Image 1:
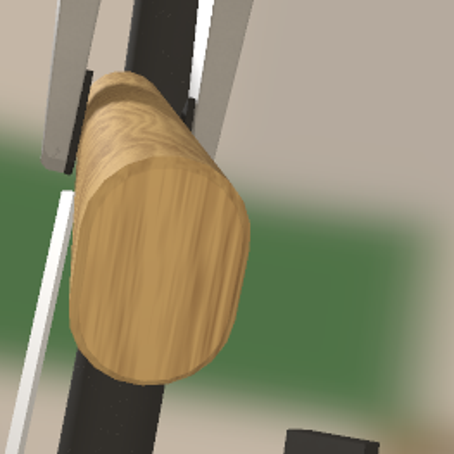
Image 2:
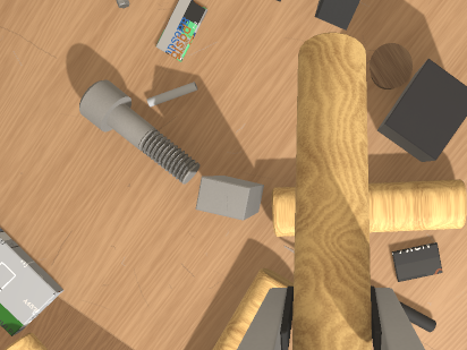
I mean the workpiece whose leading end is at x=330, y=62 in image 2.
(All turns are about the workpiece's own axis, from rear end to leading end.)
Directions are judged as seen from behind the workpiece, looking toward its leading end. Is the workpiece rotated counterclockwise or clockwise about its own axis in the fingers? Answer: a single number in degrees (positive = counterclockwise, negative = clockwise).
-5
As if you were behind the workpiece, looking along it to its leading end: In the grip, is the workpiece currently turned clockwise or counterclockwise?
clockwise
